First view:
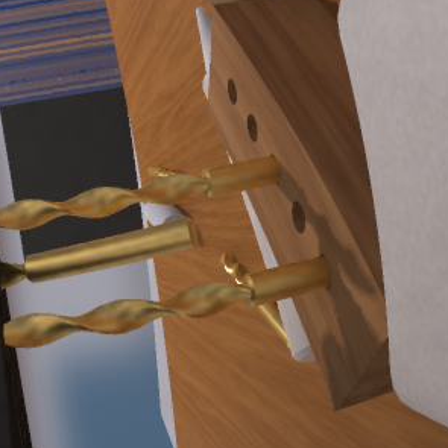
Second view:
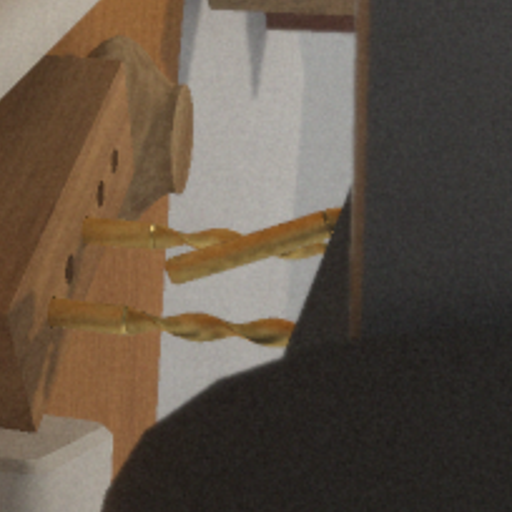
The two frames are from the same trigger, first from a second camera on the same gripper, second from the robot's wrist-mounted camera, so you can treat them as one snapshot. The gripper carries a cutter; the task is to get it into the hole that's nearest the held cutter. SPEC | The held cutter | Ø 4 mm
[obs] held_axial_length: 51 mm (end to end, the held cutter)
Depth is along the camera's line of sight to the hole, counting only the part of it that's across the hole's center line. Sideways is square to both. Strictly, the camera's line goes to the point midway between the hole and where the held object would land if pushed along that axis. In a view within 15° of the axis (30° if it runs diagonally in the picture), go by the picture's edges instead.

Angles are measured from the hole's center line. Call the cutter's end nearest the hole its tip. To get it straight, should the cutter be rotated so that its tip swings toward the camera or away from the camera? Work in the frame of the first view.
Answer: Away from the camera
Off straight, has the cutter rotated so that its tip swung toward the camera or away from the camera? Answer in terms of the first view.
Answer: Toward the camera
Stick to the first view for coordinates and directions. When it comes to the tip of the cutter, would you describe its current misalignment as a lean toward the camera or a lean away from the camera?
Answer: Toward
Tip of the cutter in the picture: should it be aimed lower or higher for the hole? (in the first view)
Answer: lower
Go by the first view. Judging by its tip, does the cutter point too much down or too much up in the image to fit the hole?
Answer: up
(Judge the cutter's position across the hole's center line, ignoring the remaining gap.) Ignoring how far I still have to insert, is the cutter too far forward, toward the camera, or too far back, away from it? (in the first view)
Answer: It's too far back.
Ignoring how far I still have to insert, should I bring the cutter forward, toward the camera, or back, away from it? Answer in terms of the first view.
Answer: I should bring it forward.
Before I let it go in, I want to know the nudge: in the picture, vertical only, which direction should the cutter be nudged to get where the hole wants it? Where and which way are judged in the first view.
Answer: Down
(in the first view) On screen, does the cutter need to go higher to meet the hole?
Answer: No
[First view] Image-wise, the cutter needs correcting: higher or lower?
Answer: Lower
